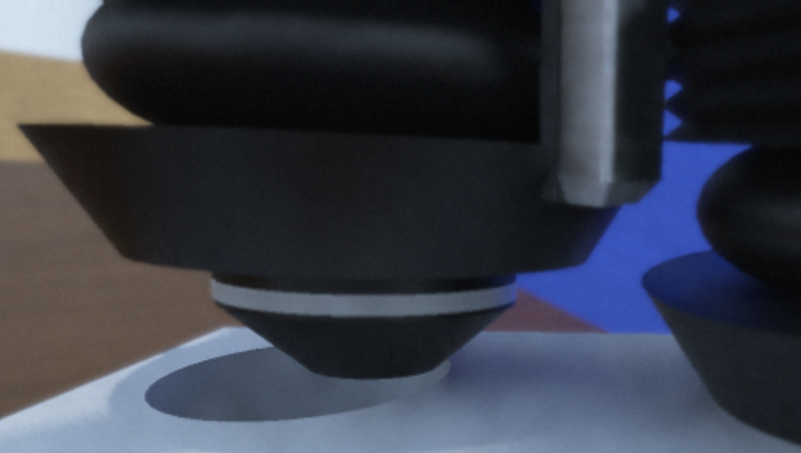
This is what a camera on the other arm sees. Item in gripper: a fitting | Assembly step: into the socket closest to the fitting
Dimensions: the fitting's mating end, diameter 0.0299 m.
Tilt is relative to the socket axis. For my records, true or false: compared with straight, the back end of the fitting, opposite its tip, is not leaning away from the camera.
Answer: False
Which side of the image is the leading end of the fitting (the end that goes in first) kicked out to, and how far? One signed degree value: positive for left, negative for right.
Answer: 4°
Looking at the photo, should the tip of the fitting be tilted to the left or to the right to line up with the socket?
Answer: To the right.
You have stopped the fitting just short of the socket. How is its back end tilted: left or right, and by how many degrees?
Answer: Right, 4°
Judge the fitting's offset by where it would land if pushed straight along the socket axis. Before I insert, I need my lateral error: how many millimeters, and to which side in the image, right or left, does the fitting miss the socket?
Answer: 7 mm, right
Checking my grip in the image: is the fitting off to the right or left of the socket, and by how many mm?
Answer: Right, 7 mm
